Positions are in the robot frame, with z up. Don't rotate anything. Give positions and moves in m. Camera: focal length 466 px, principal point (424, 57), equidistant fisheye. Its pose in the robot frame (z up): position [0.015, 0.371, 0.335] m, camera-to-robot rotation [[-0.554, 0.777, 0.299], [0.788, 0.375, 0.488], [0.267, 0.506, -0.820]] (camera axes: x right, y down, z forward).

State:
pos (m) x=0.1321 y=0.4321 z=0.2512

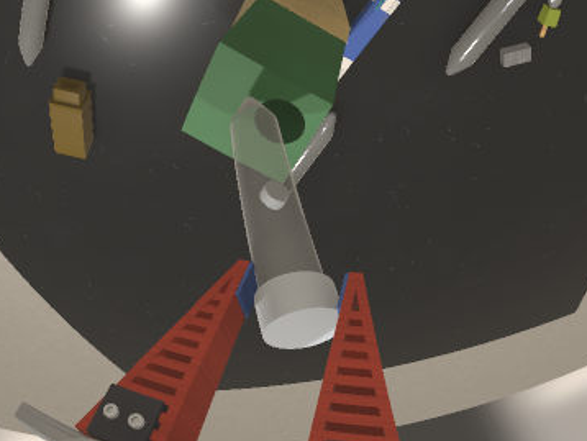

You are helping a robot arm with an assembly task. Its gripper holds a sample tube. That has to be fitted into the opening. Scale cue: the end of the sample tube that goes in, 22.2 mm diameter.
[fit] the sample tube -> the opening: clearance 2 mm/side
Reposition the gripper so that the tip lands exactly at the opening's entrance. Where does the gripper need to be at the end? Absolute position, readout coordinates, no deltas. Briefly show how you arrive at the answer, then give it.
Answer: Now at x=0.1321 y=0.4321 z=0.2512
Move by x=0.0045 y=0.0184 z=0.0012
x: 0.1321 + 0.0045 = 0.1366
y: 0.4321 + 0.0184 = 0.4505
z: 0.2512 + 0.0012 = 0.2524
Final answer: x=0.1366 y=0.4505 z=0.2524
